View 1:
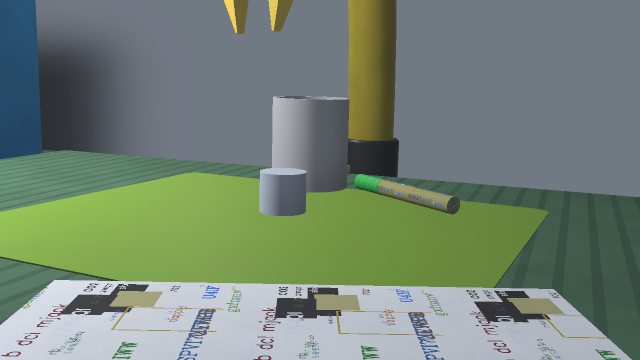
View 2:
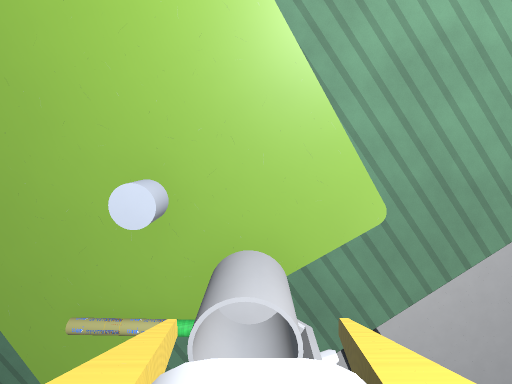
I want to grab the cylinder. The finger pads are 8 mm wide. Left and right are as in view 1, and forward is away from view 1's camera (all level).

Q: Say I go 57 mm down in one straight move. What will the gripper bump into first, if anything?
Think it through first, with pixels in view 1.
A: Path of the gripper's tip: (257, 32) to (256, 89)
Height above the table: 159 mm to 102 mm
Nothing is in the way.
Answer: Nothing
